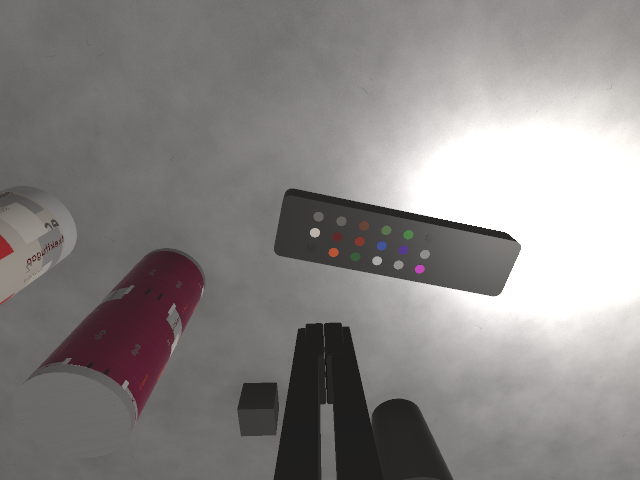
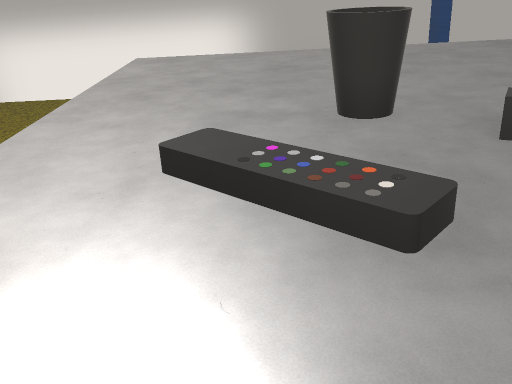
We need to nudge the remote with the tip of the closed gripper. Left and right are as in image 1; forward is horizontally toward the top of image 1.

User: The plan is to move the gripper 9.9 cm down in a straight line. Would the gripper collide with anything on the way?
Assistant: No.
